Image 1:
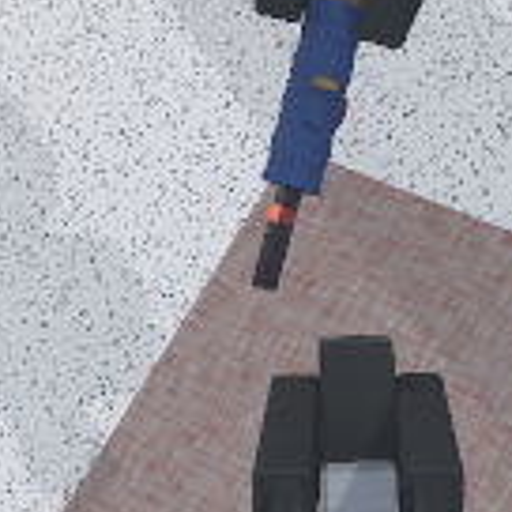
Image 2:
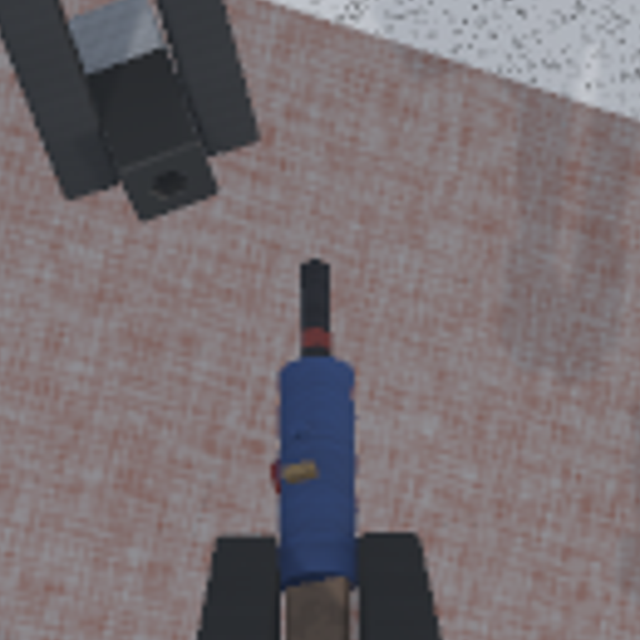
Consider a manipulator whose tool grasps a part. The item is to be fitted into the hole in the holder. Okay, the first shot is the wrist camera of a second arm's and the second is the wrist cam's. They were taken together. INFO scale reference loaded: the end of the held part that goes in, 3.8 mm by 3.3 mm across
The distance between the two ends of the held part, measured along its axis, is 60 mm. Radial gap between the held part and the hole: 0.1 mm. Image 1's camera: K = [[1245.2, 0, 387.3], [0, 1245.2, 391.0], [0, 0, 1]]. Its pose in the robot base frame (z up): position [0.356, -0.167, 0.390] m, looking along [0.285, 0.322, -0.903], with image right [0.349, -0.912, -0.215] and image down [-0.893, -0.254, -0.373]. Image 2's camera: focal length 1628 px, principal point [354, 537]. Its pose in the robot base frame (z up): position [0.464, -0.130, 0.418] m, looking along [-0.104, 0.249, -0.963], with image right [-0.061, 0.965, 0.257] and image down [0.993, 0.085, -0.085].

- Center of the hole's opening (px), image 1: [354, 338]
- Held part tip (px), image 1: [263, 289]
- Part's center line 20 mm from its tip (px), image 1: [299, 152]
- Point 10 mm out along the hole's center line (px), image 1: [352, 262]
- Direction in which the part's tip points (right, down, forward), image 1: [-0.26, 0.96, 0.07]
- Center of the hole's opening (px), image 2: [169, 185]
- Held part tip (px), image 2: [314, 267]
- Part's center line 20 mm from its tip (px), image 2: [316, 415]
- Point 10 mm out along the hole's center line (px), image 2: [192, 250]
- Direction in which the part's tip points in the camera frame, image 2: [-0.02, -0.89, 0.45]
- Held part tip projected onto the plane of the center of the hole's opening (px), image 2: [299, 229]
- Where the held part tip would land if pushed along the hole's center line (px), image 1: [265, 332]
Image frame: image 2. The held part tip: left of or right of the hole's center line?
Right
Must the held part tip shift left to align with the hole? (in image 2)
Yes
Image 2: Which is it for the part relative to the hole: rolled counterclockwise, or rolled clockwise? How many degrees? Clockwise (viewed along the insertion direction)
Hard to tell from this view: somewhere between 1.0 deg clockwise and 46.0 deg counterclockwise. A closer look or another angle would help.
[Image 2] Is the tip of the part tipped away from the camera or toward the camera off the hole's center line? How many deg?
2.1 deg toward
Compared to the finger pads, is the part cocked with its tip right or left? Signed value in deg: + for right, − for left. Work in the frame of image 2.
0.0
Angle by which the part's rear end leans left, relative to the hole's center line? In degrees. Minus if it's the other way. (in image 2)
16.7
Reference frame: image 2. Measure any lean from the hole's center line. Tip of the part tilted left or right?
Right
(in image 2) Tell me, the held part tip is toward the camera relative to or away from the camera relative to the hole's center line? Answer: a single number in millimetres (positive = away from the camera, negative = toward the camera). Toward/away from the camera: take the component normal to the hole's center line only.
14.4
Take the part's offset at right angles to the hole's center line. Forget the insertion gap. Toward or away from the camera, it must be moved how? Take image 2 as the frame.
Toward the camera
